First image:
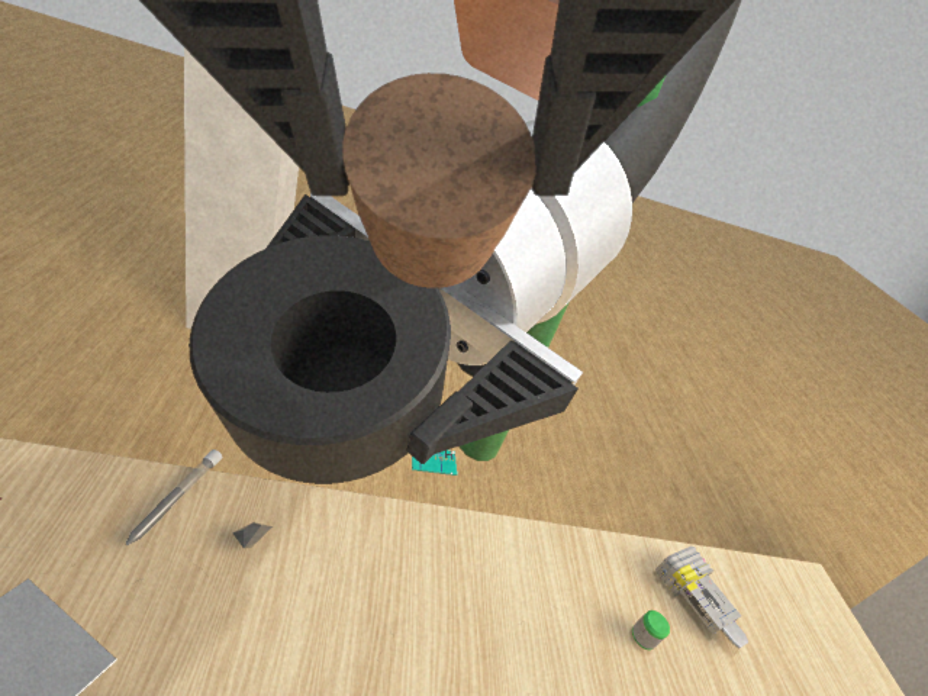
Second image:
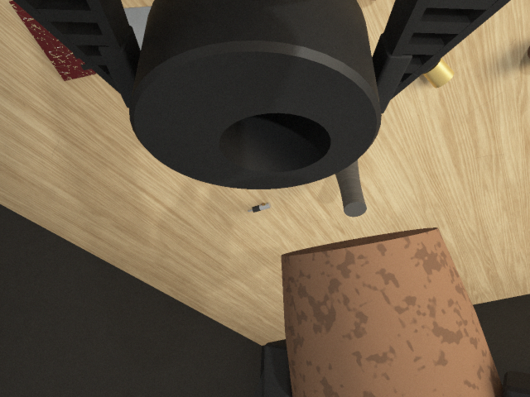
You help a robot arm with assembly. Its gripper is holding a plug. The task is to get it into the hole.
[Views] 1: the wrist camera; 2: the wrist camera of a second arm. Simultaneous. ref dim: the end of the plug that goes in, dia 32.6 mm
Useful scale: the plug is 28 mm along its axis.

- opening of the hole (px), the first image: (334, 338)
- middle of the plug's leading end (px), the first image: (432, 230)
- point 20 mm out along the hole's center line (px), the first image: (325, 291)
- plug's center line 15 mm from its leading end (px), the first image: (436, 193)
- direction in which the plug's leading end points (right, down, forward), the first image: [-0.11, 0.28, 0.95]
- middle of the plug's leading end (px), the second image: (354, 241)
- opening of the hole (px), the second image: (274, 147)
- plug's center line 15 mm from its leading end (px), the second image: (372, 322)
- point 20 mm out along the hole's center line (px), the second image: (275, 210)
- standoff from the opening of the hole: 33.9 mm
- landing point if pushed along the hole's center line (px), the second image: (338, 99)
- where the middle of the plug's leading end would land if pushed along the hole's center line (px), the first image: (426, 317)

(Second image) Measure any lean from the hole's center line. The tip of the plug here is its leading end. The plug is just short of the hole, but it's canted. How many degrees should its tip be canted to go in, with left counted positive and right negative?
-8.7°

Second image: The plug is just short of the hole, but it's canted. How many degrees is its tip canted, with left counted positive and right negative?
+8.7°

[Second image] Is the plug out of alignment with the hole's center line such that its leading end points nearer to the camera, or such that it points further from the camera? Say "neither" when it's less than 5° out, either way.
nearer

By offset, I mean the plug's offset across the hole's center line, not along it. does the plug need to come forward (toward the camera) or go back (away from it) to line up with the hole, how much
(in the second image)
back, 19.4 mm

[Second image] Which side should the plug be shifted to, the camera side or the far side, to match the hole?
The far side, 19.4 mm.
